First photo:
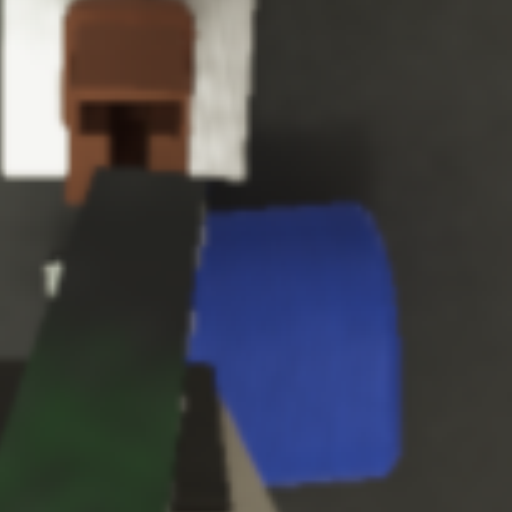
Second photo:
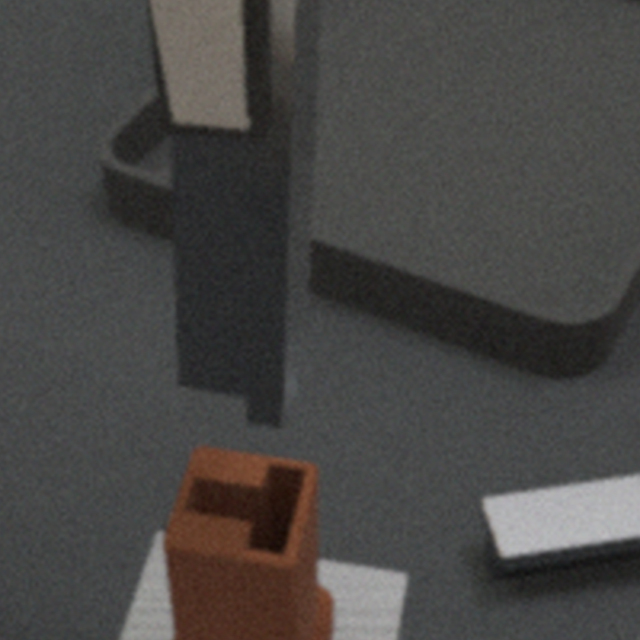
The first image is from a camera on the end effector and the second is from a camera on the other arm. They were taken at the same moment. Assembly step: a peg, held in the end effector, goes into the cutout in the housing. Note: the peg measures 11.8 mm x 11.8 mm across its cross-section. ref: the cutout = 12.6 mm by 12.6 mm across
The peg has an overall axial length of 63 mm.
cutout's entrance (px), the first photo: (128, 149)
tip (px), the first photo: (149, 220)
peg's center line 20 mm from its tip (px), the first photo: (130, 313)
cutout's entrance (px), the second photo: (242, 502)
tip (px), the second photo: (239, 385)
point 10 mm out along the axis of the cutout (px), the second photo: (238, 444)
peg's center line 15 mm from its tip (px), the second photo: (239, 266)
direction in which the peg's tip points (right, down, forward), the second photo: [-0.01, 0.80, 0.60]
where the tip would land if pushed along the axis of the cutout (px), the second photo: (246, 517)
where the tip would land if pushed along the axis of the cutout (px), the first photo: (145, 141)
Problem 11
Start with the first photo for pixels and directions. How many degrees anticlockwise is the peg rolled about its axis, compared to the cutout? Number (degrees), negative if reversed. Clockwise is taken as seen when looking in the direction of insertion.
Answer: 0
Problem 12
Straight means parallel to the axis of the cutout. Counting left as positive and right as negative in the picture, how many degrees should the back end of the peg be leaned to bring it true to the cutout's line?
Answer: -6°
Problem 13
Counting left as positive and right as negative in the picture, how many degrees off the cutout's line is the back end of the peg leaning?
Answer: 6°
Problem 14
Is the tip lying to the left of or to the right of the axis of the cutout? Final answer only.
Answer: right
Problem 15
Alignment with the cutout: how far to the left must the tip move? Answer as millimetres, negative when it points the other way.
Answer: 2
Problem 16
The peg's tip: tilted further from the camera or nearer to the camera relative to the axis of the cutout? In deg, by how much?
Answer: 1° further
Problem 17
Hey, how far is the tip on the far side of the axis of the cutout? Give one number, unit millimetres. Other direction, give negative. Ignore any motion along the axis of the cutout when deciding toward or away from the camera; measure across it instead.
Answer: -1
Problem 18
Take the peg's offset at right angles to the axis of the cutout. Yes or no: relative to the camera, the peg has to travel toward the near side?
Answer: No
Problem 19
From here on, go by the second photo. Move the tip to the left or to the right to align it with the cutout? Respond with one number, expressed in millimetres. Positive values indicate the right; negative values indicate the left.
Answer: 0
